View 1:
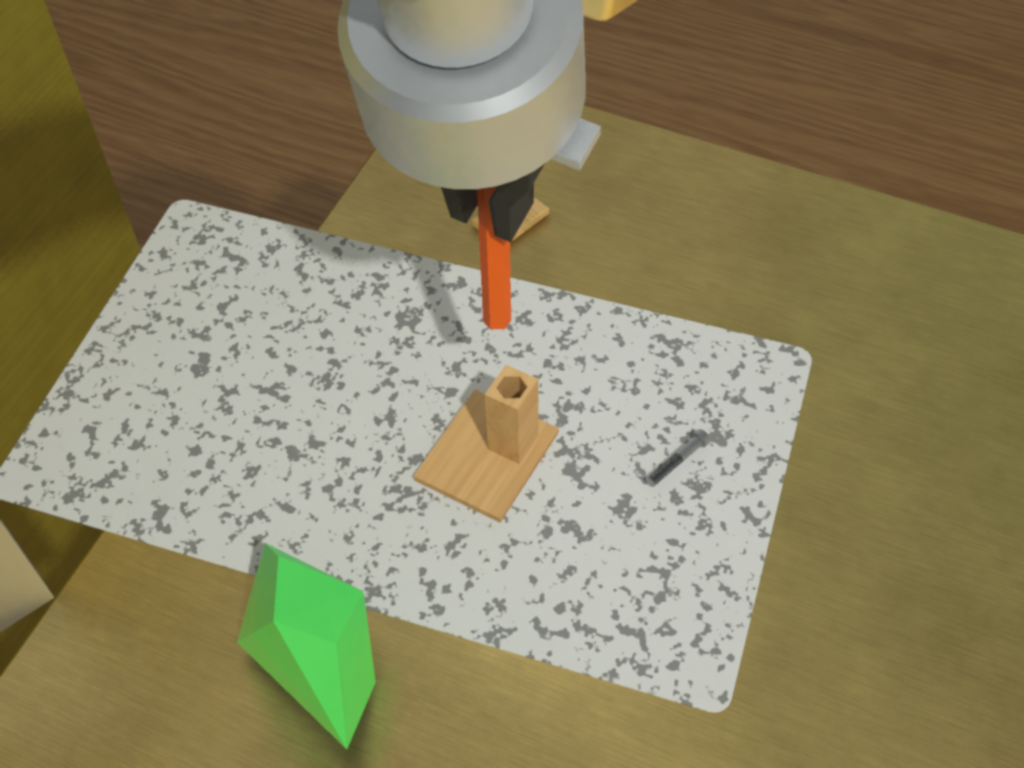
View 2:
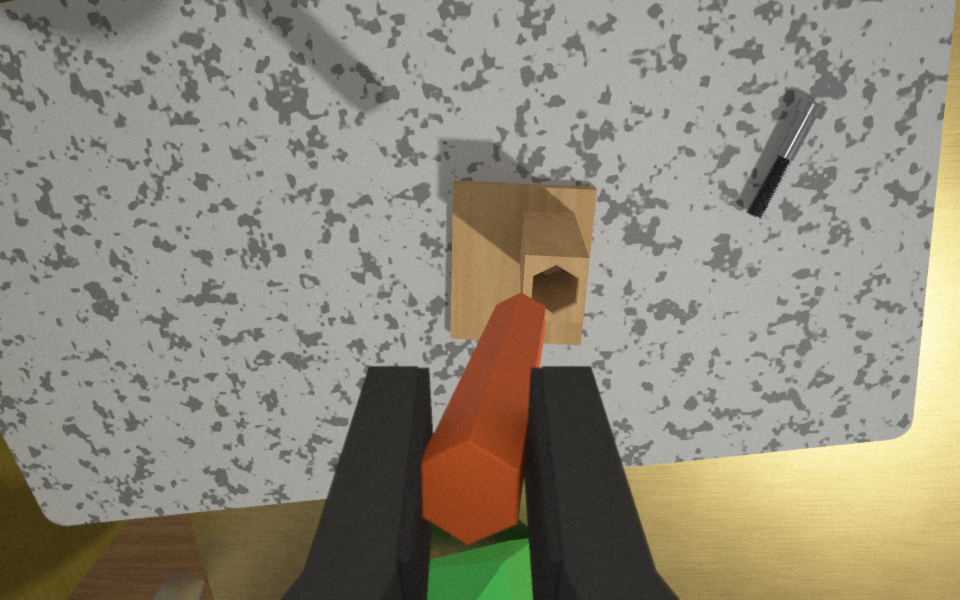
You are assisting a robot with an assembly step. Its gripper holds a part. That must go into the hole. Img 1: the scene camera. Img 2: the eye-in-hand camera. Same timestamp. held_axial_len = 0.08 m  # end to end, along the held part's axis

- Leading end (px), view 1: (497, 321)
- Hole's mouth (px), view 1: (511, 386)
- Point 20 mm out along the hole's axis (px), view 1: (510, 362)
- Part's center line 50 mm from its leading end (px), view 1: (494, 234)
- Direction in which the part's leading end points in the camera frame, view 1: [0.02, 0.72, 0.69]
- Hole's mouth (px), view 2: (554, 289)
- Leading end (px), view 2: (520, 319)
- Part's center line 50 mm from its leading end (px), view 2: (496, 397)
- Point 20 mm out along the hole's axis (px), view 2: (558, 317)
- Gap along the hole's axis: 36.7 mm
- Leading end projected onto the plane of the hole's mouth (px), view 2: (519, 266)
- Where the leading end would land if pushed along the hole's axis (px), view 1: (499, 368)
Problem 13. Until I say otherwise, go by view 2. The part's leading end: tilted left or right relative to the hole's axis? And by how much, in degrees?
Right, 4 deg
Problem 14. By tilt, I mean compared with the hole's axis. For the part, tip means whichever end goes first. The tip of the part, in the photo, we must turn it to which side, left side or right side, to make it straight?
left
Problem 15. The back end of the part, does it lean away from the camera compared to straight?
No
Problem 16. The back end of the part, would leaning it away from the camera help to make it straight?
Yes
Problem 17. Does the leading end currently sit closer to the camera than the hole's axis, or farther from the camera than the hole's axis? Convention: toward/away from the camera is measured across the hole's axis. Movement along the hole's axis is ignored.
Closer
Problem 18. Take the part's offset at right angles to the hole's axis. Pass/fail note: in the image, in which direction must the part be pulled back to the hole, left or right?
Right
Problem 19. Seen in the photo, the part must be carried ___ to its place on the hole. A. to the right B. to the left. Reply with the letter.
A
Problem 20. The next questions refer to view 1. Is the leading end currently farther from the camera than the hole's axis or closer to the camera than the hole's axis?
Farther
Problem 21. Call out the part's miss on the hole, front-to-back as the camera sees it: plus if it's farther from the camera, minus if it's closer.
+11.1 mm
